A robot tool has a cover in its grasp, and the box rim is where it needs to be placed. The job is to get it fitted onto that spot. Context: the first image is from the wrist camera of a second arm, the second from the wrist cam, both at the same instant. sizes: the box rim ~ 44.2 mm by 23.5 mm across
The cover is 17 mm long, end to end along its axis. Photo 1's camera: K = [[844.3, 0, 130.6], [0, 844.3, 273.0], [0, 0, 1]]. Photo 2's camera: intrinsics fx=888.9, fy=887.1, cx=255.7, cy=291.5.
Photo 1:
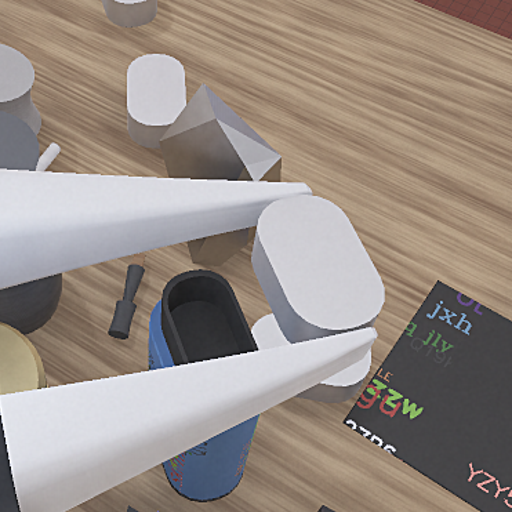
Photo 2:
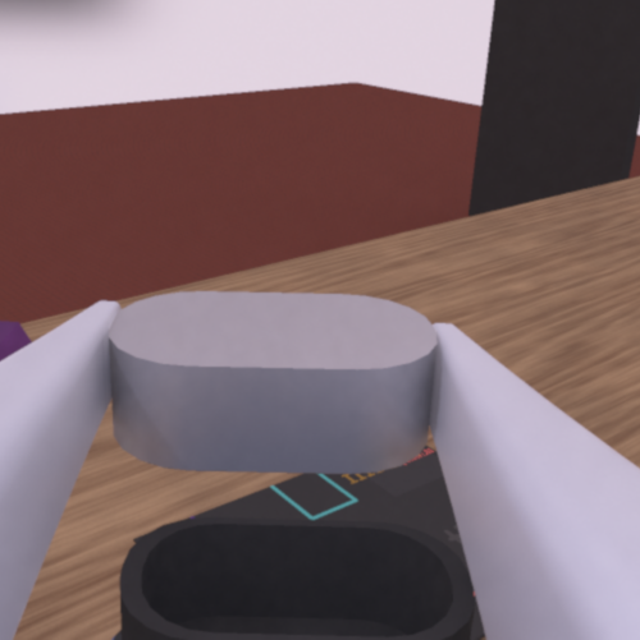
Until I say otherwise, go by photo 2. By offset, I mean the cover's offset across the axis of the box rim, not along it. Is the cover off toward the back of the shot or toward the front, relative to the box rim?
Toward the back
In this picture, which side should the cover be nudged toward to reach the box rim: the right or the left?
It should be nudged toward the right.
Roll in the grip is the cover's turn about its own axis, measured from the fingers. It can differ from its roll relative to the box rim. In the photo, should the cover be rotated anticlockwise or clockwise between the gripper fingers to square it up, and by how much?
It should be rotated 2° clockwise between the fingers.
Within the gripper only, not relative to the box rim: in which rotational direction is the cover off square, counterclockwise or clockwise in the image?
Counterclockwise
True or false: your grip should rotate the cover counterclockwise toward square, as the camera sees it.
False
